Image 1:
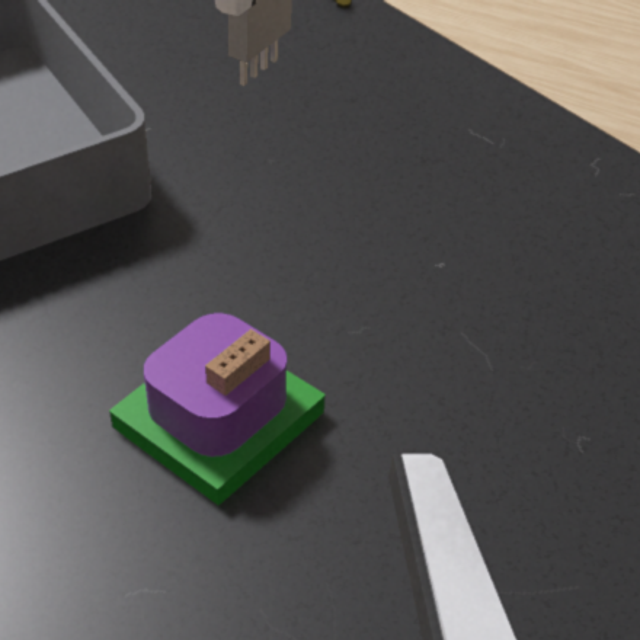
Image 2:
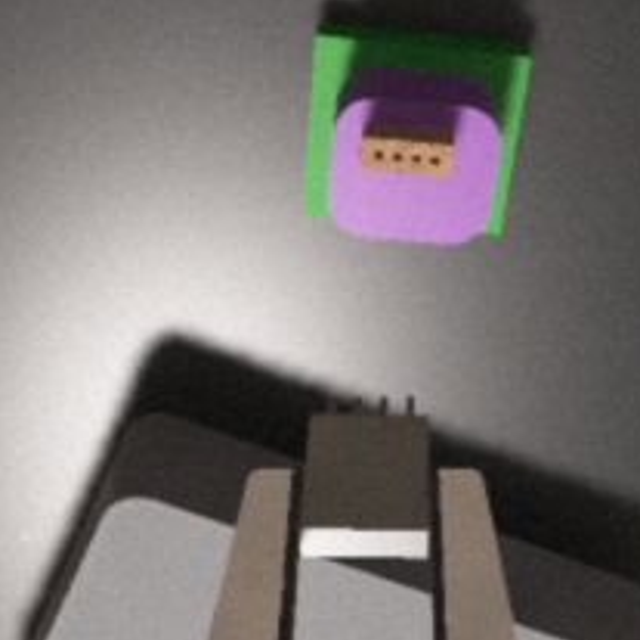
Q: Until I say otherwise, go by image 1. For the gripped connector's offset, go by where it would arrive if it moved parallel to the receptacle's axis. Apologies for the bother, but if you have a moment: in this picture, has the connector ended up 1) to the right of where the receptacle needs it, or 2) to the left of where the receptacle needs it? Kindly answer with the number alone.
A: 1
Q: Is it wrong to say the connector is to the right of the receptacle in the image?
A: No
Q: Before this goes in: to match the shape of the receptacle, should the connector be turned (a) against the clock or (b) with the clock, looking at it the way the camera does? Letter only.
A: b
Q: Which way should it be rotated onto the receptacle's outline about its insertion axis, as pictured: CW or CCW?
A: CW
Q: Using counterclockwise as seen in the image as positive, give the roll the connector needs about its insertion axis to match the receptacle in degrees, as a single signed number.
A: -6.0
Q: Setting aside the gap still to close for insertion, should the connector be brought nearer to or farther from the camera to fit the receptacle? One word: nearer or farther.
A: nearer
